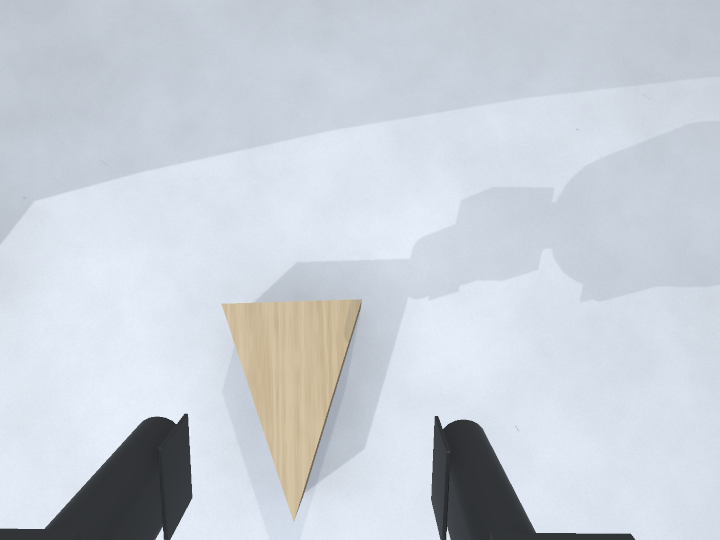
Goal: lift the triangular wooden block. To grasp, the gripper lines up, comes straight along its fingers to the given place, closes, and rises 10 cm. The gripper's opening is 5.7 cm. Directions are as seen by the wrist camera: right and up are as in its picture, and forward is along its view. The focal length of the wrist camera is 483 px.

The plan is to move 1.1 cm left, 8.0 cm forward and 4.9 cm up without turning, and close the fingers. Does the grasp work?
No
